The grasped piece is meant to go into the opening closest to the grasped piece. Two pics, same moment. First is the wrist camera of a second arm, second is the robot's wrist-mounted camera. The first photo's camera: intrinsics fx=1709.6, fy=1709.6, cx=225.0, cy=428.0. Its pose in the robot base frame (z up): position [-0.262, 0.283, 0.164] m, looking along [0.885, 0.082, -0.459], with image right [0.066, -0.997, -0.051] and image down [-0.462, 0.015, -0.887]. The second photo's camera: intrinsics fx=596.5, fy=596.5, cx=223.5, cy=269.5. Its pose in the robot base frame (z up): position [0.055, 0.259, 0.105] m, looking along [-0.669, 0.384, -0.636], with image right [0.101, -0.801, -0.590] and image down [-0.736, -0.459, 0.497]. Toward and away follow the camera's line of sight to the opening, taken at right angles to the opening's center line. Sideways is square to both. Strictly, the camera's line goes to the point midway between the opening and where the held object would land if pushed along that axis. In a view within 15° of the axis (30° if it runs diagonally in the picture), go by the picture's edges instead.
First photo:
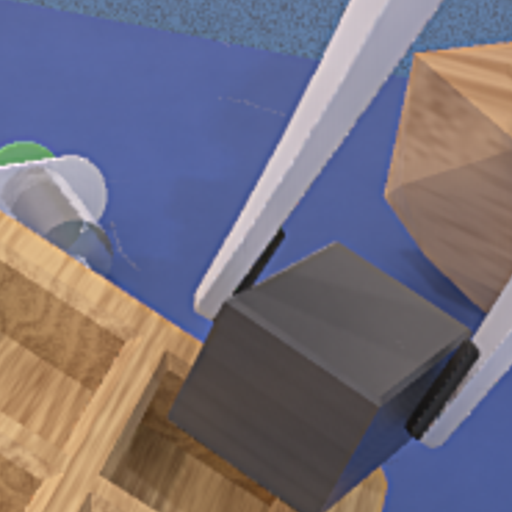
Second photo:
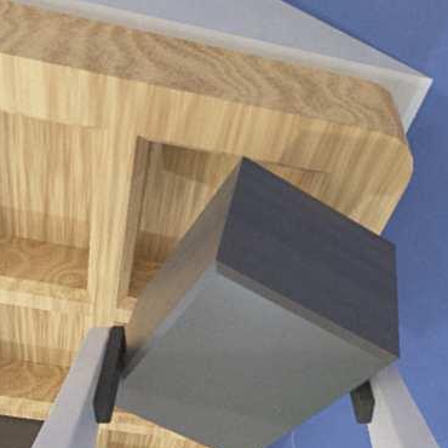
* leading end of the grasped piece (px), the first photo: [292, 433]
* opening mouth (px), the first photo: [219, 462]
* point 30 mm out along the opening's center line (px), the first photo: [319, 327]
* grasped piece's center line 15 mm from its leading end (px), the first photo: [332, 360]
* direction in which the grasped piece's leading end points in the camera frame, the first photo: [-0.40, 0.77, 0.50]
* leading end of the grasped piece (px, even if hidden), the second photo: [254, 270]
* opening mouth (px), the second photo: [210, 249]
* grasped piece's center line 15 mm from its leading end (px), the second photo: [241, 336]
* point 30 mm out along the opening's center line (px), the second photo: [199, 382]
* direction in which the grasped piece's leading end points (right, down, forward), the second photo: [0.17, -0.70, 0.70]
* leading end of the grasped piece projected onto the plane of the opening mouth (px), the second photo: [254, 236]
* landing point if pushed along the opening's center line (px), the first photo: [263, 471]
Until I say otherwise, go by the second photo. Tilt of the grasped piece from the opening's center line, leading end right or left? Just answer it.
right
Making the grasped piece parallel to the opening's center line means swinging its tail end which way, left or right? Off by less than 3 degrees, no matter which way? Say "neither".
right
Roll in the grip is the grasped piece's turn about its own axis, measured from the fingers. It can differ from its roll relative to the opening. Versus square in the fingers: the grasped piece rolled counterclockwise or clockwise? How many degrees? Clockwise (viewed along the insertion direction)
29 degrees clockwise
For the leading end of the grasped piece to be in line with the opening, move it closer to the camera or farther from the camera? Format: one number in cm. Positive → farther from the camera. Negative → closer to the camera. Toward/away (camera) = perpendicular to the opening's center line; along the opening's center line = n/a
0.40
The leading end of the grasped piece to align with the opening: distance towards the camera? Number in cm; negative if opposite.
-0.40
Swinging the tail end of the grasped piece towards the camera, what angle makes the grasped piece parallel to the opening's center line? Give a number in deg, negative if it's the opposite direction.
-1
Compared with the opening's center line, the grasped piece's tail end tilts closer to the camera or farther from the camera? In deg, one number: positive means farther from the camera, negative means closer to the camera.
-1
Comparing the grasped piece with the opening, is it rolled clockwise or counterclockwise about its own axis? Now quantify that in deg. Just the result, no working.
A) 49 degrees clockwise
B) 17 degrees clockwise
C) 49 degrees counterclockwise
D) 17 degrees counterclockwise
B
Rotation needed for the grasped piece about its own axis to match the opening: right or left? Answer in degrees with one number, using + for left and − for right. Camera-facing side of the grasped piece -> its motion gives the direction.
17
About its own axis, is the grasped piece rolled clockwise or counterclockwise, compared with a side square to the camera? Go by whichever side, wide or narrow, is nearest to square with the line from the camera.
clockwise
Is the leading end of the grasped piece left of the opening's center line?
no
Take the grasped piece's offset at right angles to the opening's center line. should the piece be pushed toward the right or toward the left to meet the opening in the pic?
toward the left
